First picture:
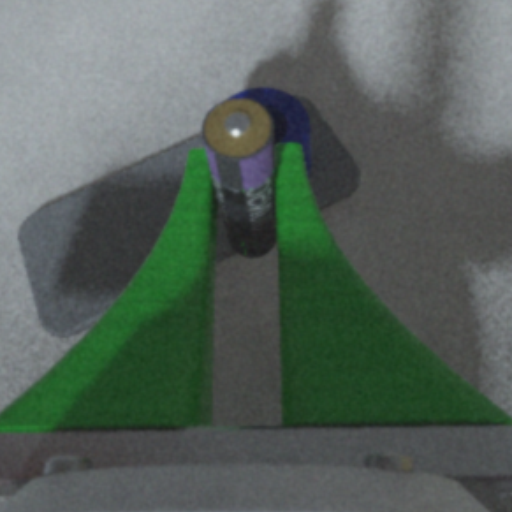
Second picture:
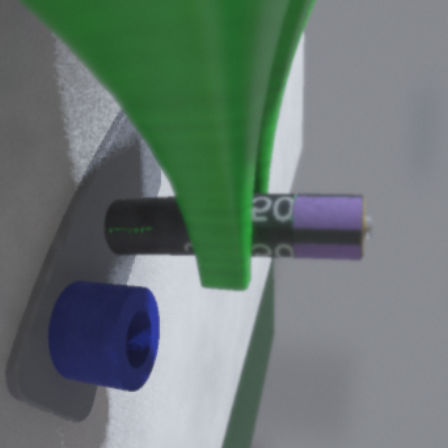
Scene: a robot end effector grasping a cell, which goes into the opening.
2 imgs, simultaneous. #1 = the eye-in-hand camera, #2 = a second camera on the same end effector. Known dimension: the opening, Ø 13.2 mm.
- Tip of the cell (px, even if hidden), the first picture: (252,233)
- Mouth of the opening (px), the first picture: (259,126)
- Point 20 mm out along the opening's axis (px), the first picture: (251,71)
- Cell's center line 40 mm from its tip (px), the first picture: (239,140)
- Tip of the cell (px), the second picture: (118,227)
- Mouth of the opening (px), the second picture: (139,339)
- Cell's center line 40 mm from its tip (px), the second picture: (338,226)
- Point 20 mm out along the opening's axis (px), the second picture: (226,350)
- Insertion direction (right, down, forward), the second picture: [-0.99, -0.09, 0.11]
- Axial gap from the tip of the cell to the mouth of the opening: 0.6 mm
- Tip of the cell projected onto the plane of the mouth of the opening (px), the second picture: (115,227)
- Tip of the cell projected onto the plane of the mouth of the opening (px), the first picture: (253,235)
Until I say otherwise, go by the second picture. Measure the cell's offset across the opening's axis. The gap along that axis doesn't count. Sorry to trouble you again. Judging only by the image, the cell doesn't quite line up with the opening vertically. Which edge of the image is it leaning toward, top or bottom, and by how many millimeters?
Top, 22.2 mm
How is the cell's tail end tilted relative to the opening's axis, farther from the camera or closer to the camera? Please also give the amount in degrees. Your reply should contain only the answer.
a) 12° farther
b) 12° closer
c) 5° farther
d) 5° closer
d
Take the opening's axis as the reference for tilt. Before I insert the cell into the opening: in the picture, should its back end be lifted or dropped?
Dropped
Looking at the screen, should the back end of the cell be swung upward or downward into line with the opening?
downward
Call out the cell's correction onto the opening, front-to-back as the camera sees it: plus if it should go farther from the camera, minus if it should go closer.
+15.5 mm
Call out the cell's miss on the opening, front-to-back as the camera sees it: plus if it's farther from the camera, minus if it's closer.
-15.5 mm
